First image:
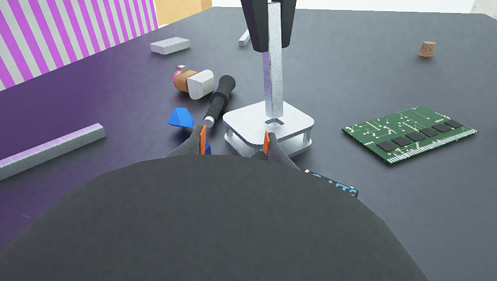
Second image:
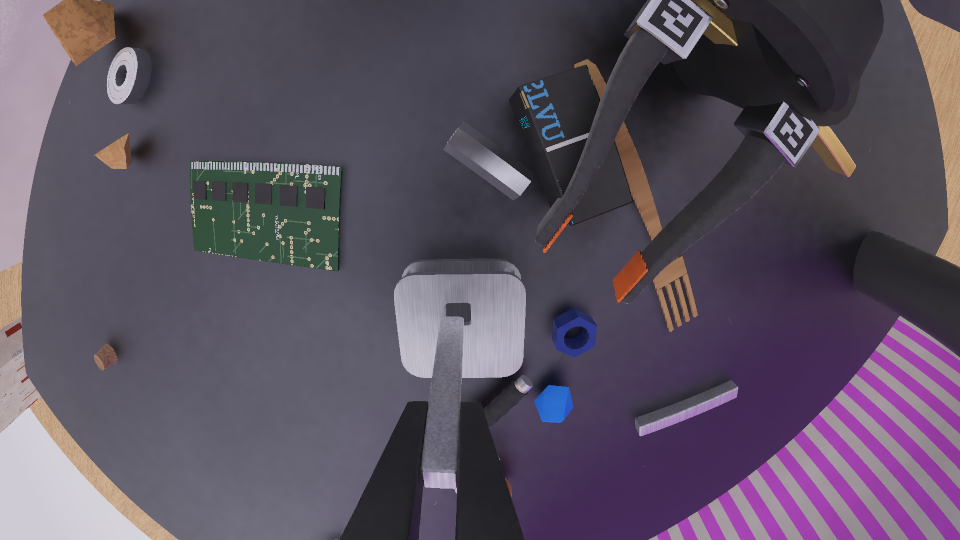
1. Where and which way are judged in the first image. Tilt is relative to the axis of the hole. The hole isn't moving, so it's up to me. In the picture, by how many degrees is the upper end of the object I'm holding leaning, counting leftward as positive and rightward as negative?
4°
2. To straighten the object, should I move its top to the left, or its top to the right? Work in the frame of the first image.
Top to the right
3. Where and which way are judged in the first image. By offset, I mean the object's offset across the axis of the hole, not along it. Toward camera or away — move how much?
4.1 mm toward the camera.
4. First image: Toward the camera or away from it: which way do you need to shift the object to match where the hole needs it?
Toward
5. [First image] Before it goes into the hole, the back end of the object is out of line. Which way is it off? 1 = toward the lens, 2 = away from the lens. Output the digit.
2
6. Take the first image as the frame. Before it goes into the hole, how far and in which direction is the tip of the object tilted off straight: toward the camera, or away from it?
5° toward the camera
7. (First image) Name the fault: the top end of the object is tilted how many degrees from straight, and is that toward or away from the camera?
5 degrees away from the camera
